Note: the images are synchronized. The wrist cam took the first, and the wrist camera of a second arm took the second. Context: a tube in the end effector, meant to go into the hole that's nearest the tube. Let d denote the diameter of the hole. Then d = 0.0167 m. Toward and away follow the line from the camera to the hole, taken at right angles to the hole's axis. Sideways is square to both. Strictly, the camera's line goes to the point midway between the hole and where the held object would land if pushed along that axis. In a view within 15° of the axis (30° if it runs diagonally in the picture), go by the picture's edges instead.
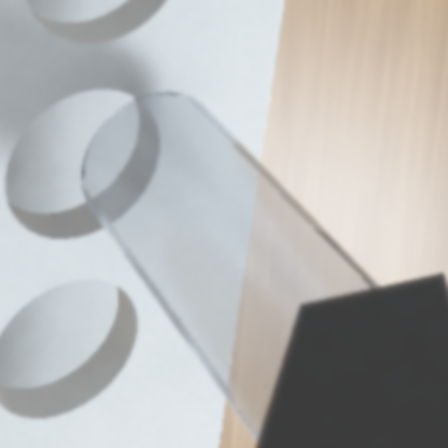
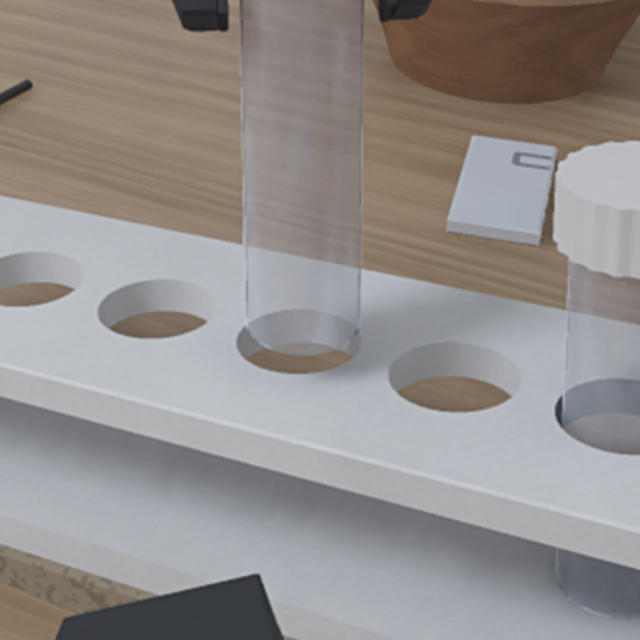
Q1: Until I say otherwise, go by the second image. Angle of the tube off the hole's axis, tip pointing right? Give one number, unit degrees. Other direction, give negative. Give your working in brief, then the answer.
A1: Tip at (303, 329)
30 mm back along its center line: (302, 113)
If it were straight, that would be at (296, 116)
The difference has a component of 6.0 px right
At about 8.23 px/mm, that's 6.0 / 8.23 = 0.7 mm
Its tail end leans asin(0.7 / 30) = 1° that way, so its tip points left
Answer: -1
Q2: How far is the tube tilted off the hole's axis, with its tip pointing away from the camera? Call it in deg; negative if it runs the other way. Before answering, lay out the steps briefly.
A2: If it were straight, the tube would be seen about 59° from end-on
It's seen about 61° from end-on
Its tail end leans 61 - 59 = 2° away from the camera, so its tip points towards the camera
Answer: -2
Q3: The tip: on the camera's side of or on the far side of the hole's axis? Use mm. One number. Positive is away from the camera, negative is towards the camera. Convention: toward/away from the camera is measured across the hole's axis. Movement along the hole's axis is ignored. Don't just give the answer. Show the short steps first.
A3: The second image: tip at (303, 329), hole at (298, 340)
The first image: tip at (148, 155), hole at (85, 165)
Let g be the gap along the axis, d the offset away from the second image's camera, and s the offset to the right in the second image
s ≈ 0.6 mm
In the second image it looks 1.4 mm out along the axis: 0.86 g + 0.51 d = 1.4
In the first image it looks 5.2 mm across the axis (right is positive): -0.98 d + 0.2 s = 5.2
Solving: g = 4.7 mm, d = -5.2 mm
Answer: -5.2
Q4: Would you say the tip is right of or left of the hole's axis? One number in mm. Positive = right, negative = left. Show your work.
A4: Tip at (303, 329), hole at (298, 340)
Gap along the axis ≈ 4.8 mm
Pushed straight in, it lands at (304, 361)
Its miss has a component of 4.7 px right
Scale that way ≈ 7.63 px/mm
Offset = 4.7 / 7.63 = 0.6 mm
Answer: 0.6
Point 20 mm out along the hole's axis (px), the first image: (173, 274)
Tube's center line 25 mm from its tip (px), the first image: (267, 298)
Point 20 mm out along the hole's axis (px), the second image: (294, 206)
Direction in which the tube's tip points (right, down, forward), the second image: [0.04, 0.92, 0.39]
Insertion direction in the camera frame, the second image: [0.07, 0.91, 0.42]
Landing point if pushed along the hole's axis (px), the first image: (128, 133)
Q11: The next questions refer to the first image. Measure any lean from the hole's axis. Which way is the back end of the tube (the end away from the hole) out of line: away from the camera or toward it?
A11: Toward it
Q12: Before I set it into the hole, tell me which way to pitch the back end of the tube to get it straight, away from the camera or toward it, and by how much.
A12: Away from the camera by 2°
